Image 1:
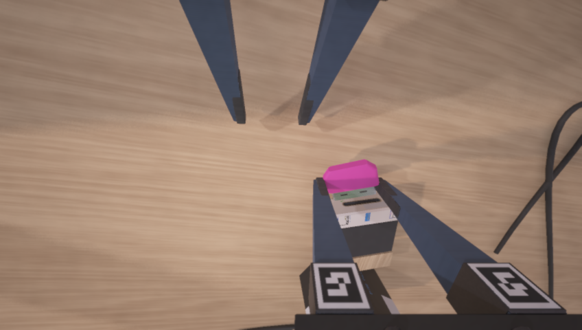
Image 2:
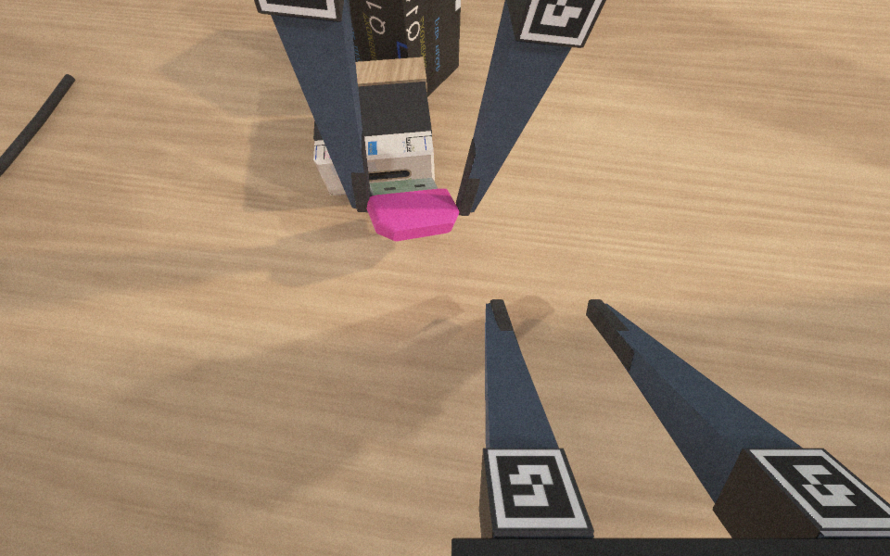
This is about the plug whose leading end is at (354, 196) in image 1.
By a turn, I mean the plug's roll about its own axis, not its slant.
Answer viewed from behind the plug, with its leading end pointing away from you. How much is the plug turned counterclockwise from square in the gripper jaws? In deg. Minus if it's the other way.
-8
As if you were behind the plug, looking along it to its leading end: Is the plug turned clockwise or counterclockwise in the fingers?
Clockwise
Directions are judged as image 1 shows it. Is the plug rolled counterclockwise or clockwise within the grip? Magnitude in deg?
8 deg clockwise
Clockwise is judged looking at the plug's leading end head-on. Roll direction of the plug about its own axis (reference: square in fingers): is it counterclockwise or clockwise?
Counterclockwise
